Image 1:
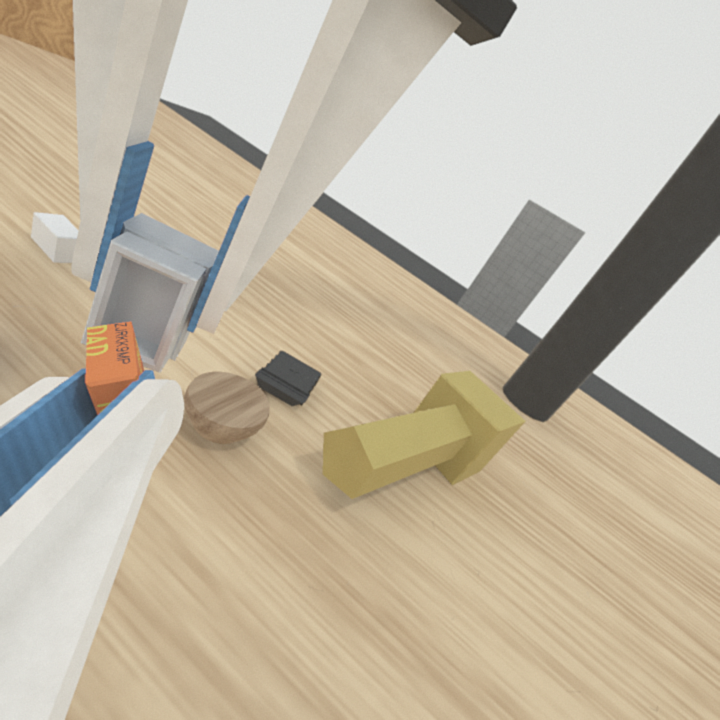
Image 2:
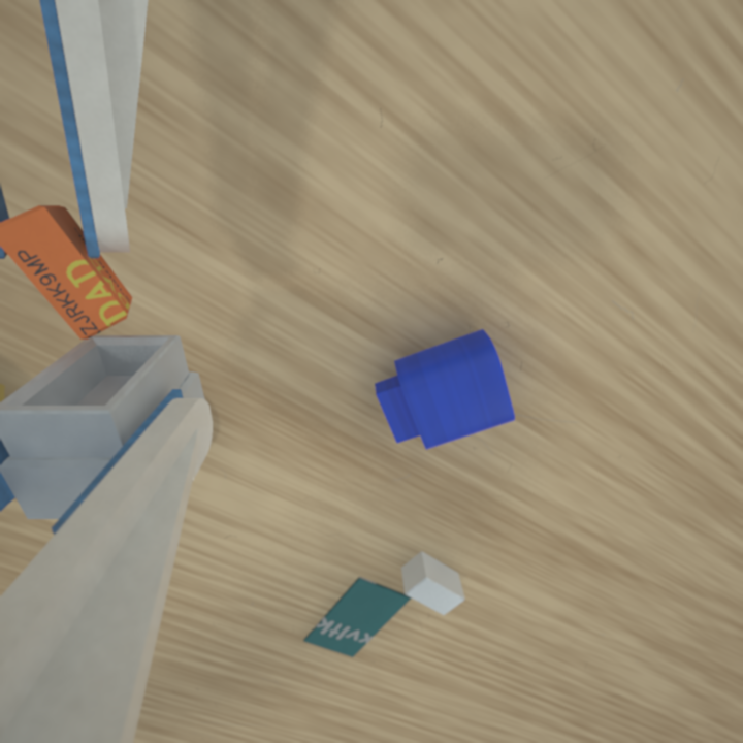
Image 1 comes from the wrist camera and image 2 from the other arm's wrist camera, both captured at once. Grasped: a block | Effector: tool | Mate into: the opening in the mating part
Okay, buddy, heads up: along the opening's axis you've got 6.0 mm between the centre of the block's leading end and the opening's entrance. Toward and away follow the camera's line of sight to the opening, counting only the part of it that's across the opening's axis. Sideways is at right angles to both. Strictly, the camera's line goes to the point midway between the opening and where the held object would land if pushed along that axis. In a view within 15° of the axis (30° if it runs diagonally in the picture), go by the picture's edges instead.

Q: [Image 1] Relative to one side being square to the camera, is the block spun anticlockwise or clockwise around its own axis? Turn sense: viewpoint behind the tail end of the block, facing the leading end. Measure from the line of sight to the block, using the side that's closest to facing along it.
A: anticlockwise
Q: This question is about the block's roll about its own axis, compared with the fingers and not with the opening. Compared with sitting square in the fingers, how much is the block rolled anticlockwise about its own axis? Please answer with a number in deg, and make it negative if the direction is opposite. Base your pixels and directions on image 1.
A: -5.6
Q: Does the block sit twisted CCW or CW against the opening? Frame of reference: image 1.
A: It sits twisted 26.3° CCW.
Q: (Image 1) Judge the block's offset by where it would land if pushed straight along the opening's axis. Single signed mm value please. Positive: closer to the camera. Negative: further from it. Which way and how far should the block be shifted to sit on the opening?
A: 9
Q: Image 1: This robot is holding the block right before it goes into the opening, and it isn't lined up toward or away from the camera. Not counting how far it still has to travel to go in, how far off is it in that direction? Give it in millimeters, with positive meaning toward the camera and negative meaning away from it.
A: -9 mm
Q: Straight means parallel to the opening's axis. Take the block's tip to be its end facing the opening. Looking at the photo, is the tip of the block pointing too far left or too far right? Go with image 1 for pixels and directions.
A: It's pointing too far left.
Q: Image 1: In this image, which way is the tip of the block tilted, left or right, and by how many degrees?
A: Left, 20.7 degrees
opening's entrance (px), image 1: [137, 313]
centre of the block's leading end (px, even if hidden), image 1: [119, 355]
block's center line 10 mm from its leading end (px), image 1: [121, 379]
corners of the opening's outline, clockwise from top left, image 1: [120, 257], [181, 285], [152, 361], [94, 339]
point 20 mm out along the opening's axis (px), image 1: [102, 350]
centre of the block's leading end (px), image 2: [111, 318]
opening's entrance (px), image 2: [97, 367]
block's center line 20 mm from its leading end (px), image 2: [35, 223]
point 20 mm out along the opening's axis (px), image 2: [59, 262]
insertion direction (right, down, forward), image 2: [0.00, 0.86, 0.50]
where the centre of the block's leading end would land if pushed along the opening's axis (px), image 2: [120, 345]
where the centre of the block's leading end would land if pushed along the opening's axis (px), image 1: [128, 343]
